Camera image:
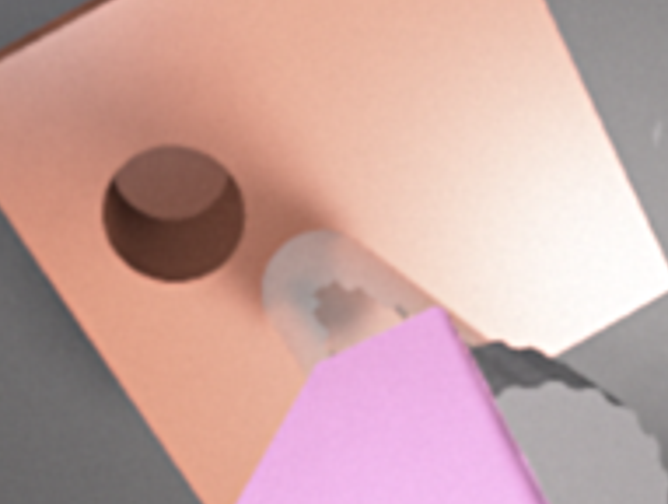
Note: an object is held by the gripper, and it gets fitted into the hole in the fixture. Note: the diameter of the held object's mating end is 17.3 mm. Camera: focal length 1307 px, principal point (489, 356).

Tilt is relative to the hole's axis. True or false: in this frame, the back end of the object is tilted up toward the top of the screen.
True
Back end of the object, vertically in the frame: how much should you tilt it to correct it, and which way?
4°, down
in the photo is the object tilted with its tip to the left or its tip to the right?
left
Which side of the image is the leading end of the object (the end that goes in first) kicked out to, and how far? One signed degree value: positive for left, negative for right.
3°
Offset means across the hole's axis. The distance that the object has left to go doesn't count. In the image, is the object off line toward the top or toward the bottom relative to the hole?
Toward the bottom
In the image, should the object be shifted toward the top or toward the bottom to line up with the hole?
Toward the top
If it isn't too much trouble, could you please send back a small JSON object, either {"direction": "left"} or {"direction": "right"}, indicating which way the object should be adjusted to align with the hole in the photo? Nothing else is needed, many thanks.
{"direction": "left"}
